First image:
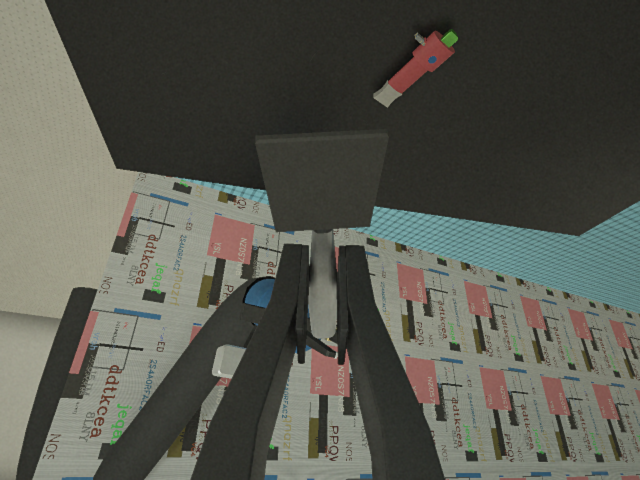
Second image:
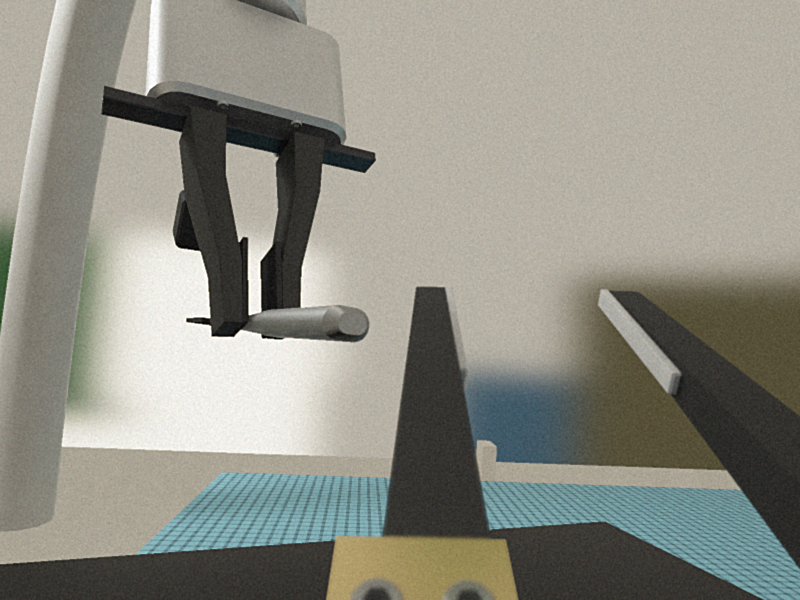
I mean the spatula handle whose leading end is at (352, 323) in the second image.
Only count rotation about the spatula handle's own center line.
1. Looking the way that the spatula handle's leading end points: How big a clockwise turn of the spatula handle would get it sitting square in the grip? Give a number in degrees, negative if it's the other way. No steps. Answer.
5

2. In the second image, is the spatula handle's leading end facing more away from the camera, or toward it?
toward
